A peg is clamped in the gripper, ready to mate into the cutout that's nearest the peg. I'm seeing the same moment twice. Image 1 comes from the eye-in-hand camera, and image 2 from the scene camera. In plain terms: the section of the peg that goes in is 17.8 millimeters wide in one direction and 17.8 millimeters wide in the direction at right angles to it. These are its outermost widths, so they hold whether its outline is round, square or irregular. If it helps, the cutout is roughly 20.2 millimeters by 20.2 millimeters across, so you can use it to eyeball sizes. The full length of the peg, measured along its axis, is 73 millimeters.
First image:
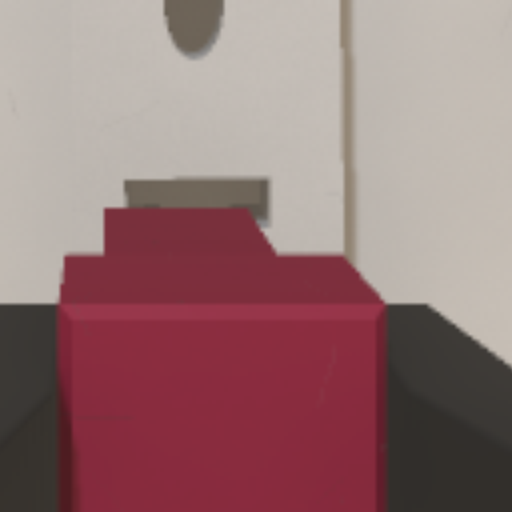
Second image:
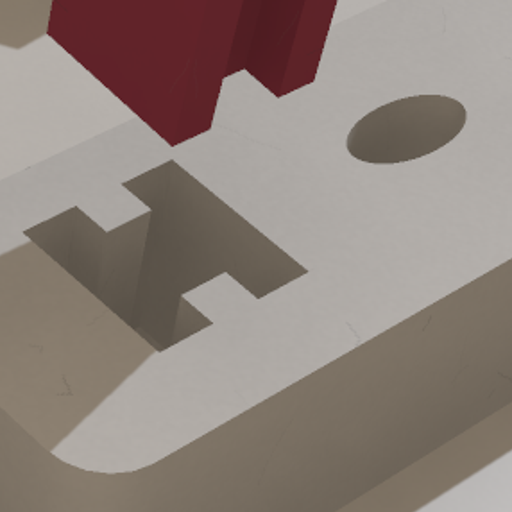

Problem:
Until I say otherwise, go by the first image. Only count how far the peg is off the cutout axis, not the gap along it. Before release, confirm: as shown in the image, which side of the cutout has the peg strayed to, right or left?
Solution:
Left

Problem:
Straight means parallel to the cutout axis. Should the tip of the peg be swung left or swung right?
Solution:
It should be swung right.
